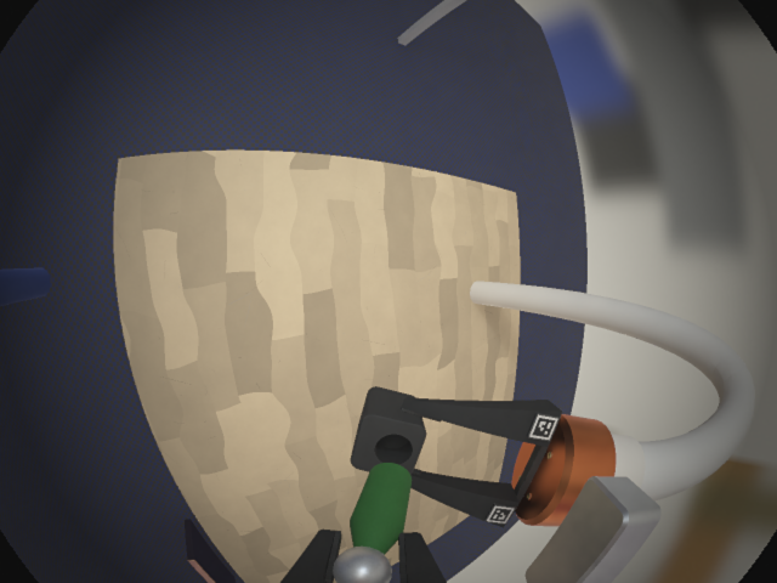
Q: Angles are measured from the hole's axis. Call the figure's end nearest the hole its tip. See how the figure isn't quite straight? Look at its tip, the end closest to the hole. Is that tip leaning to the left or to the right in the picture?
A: Right

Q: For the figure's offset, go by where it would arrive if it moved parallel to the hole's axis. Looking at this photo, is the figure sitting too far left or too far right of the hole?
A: It's sitting too far left.

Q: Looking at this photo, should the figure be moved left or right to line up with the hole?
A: It should be moved right.

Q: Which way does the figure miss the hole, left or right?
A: left
